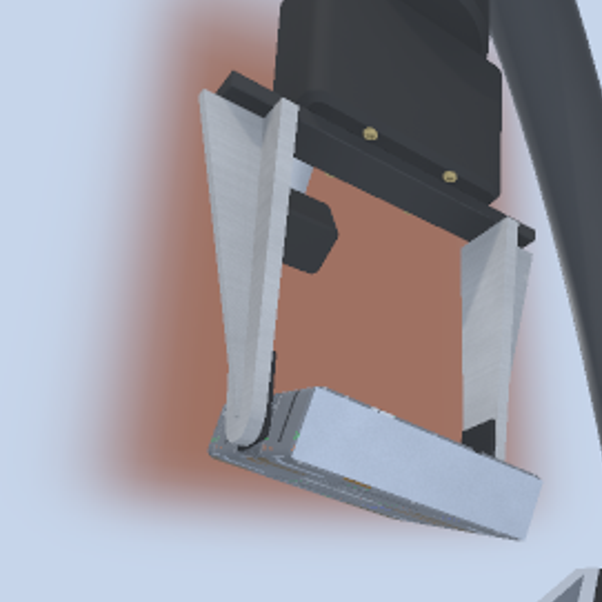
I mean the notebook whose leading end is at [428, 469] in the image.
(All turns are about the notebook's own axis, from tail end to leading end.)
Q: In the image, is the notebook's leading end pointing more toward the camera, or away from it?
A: toward

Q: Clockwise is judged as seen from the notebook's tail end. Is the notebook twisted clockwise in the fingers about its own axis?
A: no

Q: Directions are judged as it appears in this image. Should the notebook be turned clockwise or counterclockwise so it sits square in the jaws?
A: counterclockwise
